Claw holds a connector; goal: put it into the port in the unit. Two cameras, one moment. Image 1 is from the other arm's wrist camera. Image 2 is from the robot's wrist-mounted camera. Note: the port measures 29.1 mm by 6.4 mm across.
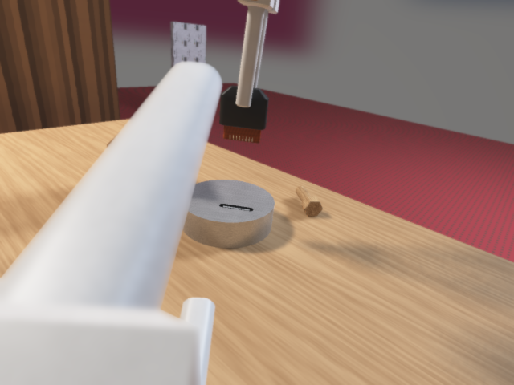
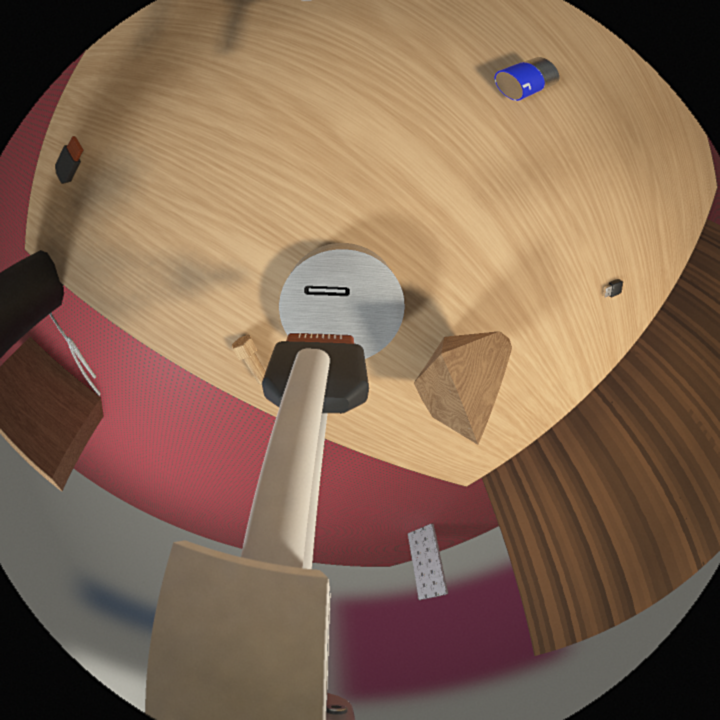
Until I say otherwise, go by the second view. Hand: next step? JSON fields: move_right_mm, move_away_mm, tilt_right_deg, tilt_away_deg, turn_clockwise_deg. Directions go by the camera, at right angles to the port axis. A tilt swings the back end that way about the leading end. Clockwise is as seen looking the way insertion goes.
{"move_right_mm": 0.3, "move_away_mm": -0.1, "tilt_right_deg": 0, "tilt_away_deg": 0, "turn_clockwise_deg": 0}
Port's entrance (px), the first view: (236, 207)
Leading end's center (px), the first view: (241, 140)
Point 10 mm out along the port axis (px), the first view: (237, 196)
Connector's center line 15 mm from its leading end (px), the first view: (243, 120)
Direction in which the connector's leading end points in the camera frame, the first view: [-0.09, 0.90, 0.43]
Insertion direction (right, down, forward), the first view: [-0.09, 0.90, 0.43]
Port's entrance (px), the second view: (326, 291)
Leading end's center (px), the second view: (320, 339)
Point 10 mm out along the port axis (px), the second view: (326, 296)
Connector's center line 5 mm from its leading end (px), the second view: (319, 345)
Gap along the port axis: 58.7 mm
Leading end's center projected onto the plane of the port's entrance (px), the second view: (326, 291)
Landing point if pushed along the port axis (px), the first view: (236, 207)
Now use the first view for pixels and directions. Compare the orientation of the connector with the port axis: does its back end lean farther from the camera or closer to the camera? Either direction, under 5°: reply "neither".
neither
